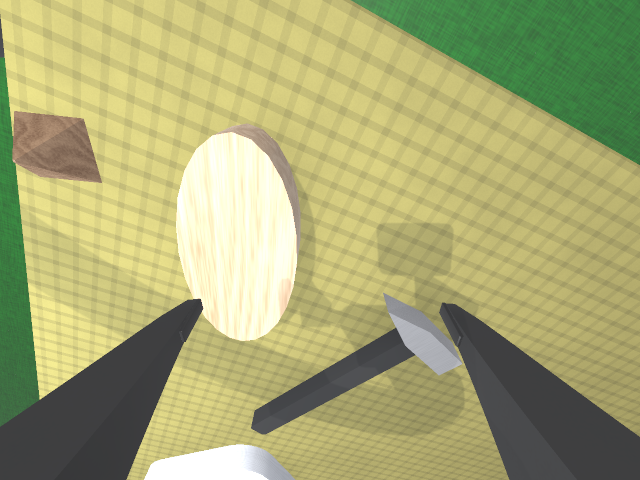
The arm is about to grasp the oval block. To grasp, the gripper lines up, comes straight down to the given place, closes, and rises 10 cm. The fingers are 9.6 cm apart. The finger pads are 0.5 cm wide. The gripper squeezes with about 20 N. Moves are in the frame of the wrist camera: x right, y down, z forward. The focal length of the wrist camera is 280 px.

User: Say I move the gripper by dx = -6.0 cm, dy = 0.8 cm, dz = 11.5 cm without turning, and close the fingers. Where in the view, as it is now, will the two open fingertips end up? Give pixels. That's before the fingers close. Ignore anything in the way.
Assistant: (187, 280) and (305, 282)

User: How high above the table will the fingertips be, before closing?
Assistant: 1.9 cm

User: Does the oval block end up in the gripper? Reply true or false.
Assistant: true
